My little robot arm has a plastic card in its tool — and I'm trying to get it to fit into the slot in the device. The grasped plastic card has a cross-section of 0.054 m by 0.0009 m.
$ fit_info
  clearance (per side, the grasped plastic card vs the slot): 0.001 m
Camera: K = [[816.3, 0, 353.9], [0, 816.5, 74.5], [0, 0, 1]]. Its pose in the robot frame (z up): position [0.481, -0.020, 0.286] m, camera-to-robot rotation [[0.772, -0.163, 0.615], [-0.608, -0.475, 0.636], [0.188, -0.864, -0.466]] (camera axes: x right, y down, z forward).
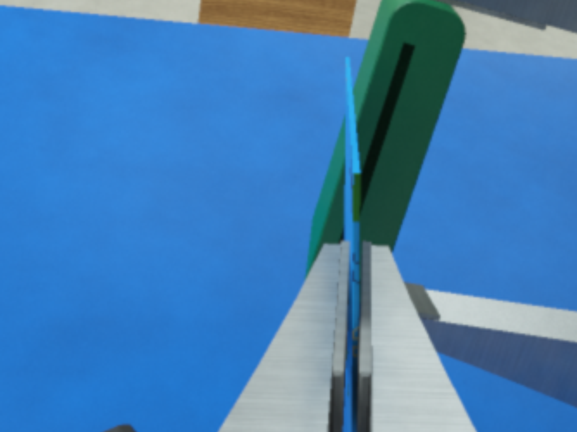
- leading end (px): (347, 169)
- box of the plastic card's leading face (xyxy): [344, 63, 349, 270]
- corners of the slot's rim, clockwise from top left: (403, 42), (415, 45), (345, 259), (334, 256)
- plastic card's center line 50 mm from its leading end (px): (350, 256)
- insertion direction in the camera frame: [0.00, -0.23, 0.97]
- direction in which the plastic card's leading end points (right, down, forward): [-0.02, -0.19, 0.98]
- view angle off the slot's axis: 19.0 degrees
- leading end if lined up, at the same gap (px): (373, 157)
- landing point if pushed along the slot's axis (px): (347, 166)
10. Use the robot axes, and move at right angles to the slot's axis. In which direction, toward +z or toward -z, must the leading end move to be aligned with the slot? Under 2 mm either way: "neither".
+z
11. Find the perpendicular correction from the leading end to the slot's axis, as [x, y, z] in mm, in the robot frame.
[4.9, -2.9, 4.1]
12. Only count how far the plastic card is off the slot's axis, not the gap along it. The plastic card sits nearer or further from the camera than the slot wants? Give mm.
Further, 3 mm.
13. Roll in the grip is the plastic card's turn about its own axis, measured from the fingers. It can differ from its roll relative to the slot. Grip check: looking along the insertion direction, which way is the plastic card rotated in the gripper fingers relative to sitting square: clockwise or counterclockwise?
Counterclockwise
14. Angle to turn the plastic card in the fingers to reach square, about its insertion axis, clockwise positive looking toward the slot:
+1.5°
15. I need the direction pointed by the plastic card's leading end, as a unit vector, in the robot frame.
[0.62, 0.73, -0.29]
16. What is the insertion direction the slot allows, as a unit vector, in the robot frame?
[0.63, 0.73, -0.25]
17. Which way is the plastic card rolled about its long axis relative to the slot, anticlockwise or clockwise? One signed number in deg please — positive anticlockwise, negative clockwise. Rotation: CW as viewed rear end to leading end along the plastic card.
16.7
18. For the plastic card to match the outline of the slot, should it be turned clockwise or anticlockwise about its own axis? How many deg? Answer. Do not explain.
clockwise, 16.7 degrees
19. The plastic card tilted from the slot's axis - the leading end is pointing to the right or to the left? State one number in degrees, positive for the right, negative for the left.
-1.2
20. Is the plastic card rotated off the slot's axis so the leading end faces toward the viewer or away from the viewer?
away
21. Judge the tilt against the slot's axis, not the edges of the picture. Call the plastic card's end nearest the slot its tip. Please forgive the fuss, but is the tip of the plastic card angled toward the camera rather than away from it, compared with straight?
No
